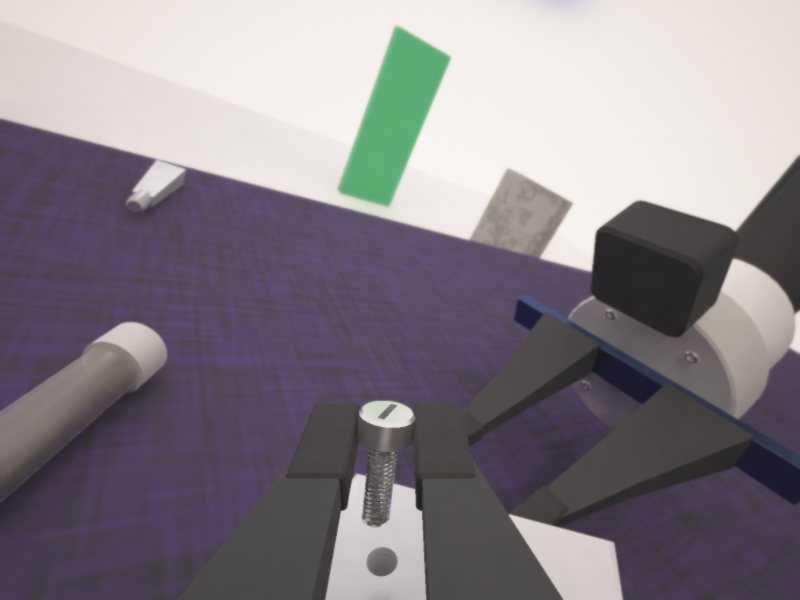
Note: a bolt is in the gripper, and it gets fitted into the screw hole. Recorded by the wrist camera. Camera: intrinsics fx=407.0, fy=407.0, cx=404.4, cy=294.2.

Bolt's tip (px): (375, 518)
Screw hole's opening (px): (382, 561)
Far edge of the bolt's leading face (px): (374, 508)
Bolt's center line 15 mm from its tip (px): (383, 451)
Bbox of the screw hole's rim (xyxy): [366, 547, 397, 576]
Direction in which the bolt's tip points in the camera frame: [-0.12, 0.98, 0.14]
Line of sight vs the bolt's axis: 53 degrees
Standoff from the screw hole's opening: 11.9 mm
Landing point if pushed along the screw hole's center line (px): (376, 561)

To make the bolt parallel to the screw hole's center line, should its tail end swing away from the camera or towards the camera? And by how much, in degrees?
9 degrees towards

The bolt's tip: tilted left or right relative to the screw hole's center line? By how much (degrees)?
7 degrees left

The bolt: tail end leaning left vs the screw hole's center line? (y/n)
No

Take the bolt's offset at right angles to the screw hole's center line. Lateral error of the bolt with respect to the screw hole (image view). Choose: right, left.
Left

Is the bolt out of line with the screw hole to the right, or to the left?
left

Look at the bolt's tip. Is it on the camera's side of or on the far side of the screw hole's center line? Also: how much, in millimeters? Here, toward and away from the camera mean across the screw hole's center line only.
0.1 mm to the far side

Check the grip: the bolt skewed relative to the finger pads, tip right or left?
Left
